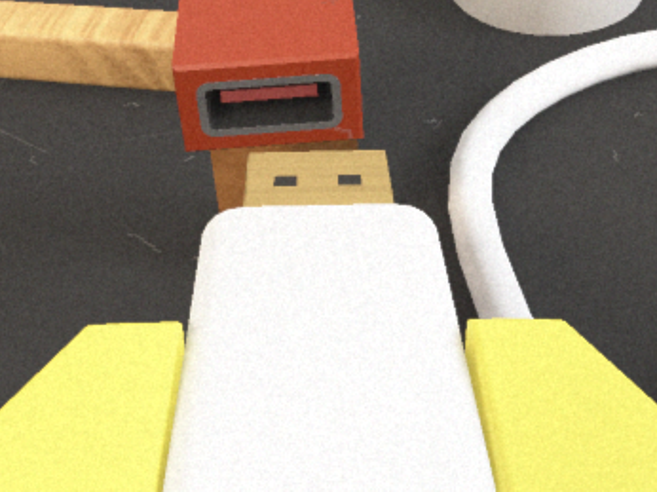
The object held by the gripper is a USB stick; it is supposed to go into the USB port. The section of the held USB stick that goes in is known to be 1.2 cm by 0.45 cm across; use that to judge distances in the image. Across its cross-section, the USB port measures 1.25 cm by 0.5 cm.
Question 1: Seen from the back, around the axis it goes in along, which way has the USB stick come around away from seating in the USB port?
Clockwise
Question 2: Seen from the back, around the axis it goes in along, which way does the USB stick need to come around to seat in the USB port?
Counterclockwise
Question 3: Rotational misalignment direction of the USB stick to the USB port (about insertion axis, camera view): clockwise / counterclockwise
clockwise
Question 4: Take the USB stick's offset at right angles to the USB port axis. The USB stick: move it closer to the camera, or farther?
Farther
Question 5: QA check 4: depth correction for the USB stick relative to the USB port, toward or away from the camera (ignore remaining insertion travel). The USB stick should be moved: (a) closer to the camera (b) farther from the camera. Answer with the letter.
b
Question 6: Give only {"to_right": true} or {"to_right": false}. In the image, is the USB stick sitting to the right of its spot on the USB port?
{"to_right": true}
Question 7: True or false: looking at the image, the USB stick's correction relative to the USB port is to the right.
False
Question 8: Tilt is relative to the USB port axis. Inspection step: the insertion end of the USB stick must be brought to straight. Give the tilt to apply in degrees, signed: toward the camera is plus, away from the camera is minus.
13°
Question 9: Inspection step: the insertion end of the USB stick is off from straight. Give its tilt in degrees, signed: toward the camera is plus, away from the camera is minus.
-13°
